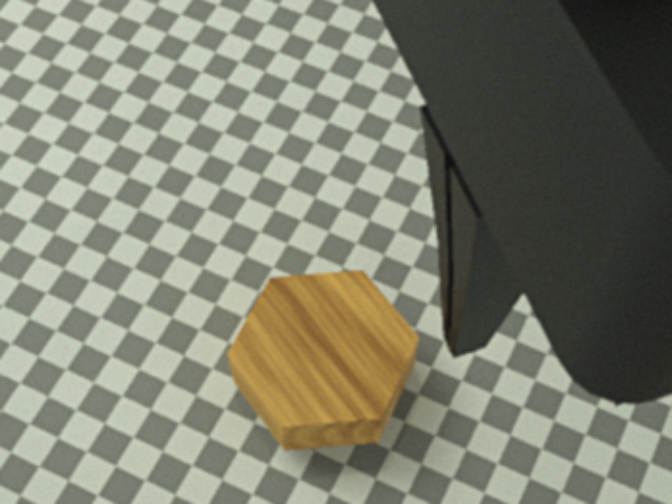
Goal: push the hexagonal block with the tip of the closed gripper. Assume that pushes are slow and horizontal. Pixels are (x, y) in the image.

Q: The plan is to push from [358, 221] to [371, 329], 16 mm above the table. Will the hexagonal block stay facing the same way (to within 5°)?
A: No

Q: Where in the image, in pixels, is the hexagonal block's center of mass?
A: [323, 359]

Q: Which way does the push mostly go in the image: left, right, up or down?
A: down
